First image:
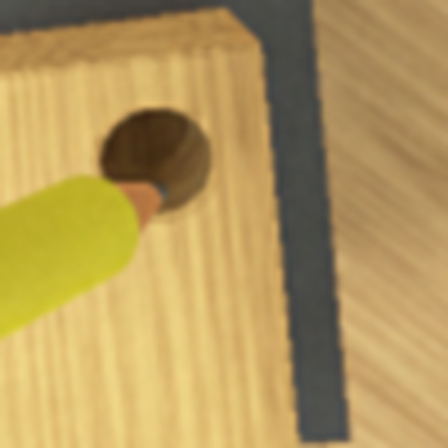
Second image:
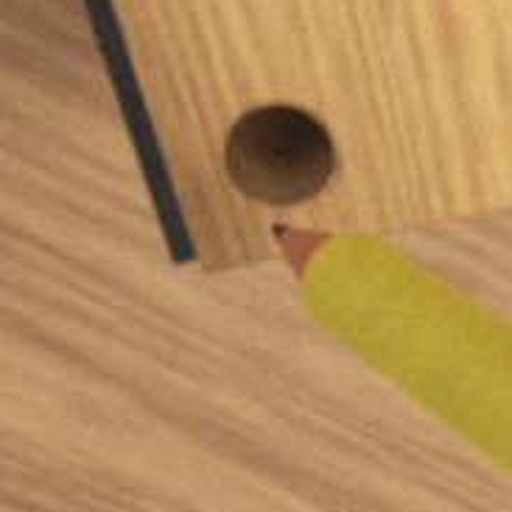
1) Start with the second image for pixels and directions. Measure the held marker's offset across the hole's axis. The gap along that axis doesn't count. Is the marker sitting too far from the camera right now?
Yes

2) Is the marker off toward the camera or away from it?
away

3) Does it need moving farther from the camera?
No.

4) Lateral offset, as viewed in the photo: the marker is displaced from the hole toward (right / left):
Right

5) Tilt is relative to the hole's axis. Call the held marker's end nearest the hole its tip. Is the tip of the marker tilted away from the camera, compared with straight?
Yes

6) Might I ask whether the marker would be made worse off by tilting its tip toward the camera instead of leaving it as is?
No

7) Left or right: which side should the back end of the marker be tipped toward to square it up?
Left

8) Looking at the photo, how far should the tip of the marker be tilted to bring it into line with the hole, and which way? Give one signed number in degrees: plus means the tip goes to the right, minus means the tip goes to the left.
25°

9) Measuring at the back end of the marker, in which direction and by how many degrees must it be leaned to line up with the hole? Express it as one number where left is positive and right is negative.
+25°
